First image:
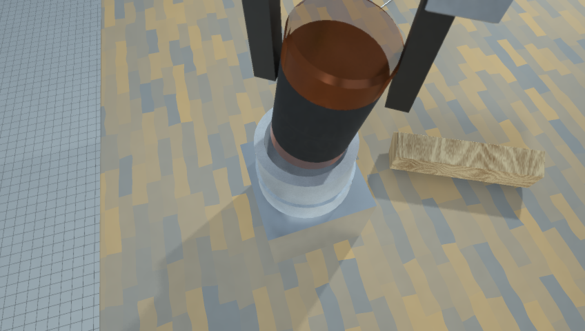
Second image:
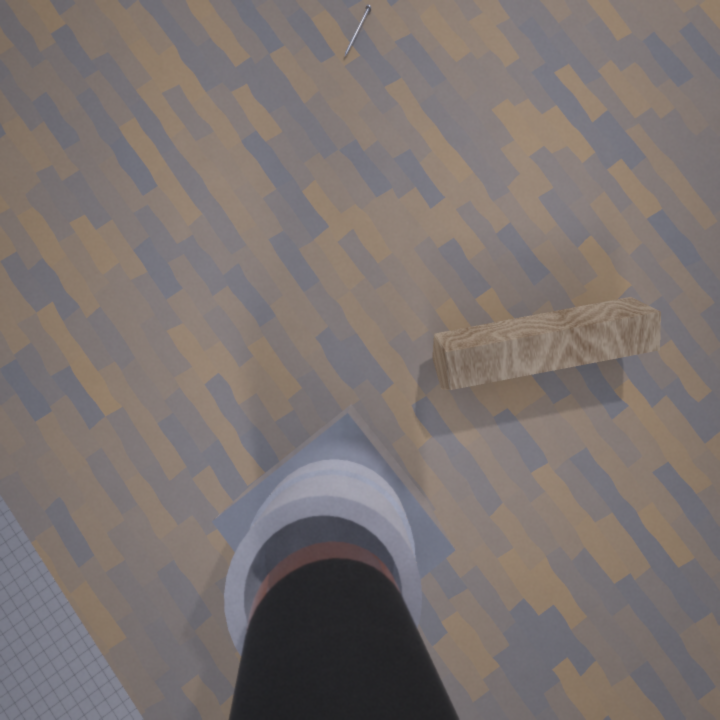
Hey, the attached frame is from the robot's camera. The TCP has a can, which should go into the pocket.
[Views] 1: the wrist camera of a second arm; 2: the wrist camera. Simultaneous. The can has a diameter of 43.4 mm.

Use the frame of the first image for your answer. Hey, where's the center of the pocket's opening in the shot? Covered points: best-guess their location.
[306, 138]

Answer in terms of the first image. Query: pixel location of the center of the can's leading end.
[308, 134]

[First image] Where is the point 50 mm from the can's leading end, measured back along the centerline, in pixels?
[329, 79]

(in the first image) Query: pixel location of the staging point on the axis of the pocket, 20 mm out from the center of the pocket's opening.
[307, 118]

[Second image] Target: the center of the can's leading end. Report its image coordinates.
[326, 614]

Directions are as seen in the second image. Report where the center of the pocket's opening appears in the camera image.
[323, 596]

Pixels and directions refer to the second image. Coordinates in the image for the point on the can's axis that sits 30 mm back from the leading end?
[338, 710]

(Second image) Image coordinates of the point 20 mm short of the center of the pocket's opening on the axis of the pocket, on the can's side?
[315, 643]

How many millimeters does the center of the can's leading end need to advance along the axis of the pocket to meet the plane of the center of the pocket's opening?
7 mm

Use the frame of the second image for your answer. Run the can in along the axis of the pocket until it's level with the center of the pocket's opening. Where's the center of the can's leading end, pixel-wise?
[328, 600]

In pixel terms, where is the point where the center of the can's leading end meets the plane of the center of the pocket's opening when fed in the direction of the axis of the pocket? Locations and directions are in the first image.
[308, 141]

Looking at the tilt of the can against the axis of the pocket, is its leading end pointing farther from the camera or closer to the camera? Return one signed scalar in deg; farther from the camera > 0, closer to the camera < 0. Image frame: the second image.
-1

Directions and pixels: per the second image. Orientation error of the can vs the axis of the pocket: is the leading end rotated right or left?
left

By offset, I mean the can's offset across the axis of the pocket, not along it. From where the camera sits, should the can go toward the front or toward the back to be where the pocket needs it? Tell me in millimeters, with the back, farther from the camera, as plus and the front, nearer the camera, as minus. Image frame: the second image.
-1 mm

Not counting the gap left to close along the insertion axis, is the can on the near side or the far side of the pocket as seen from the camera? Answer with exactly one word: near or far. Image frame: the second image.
far

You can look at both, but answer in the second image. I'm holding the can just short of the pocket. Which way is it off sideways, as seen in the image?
Right.

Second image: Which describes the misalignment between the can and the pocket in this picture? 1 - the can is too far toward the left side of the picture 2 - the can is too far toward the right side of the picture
2

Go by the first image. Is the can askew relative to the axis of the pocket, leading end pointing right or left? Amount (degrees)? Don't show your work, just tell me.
left, 9 degrees
